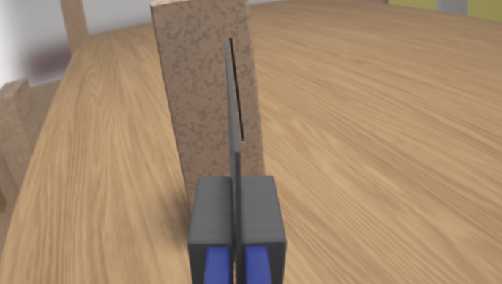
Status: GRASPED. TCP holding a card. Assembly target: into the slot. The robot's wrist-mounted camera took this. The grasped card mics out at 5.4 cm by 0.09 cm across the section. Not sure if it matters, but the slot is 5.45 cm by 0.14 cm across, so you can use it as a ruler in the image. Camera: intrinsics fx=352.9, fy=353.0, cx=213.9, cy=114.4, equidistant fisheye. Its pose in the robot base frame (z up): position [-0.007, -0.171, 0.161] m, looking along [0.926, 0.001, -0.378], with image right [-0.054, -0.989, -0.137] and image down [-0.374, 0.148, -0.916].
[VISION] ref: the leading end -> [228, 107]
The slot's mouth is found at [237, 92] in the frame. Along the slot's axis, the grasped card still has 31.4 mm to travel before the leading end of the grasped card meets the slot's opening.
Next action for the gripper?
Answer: Roll the card 5 degrees counterclockwise, as seen from its back end. Move the card 0.5 cm right and 0.5 cm farther from the camera. Then slide it straight in.
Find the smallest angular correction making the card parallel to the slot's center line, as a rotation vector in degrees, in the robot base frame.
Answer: [0, 0, 0]
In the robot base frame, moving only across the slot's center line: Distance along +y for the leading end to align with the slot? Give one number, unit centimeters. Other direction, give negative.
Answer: -0.5
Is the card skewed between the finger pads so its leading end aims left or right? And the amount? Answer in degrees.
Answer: 2 degrees left
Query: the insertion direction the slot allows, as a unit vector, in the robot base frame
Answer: [1.00, -0.07, 0.00]
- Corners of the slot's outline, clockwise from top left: [229, 40], [232, 39], [244, 140], [241, 140]
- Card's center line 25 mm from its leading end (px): [230, 135]
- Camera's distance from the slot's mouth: 17.2 cm
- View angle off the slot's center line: 19 degrees
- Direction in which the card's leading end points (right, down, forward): [0.01, -0.38, 0.92]
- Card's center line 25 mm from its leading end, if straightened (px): [230, 135]
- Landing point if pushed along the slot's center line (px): [226, 84]
